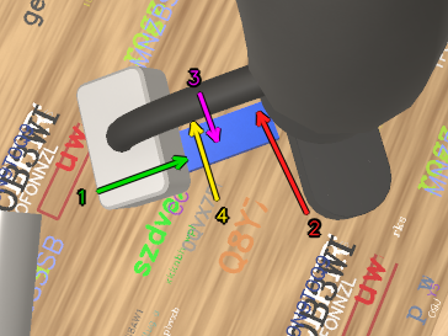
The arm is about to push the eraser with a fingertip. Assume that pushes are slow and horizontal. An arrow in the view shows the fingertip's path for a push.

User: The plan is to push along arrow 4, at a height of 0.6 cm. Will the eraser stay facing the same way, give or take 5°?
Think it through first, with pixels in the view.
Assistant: The push goes from (216, 199) to (193, 123).
In the view, it goes mostly up.
The center of mass is at (225, 137).
The push's line passes left of the center of mass.
Pushing up, left of the center of mass, turns it clockwise.
Answer: No.
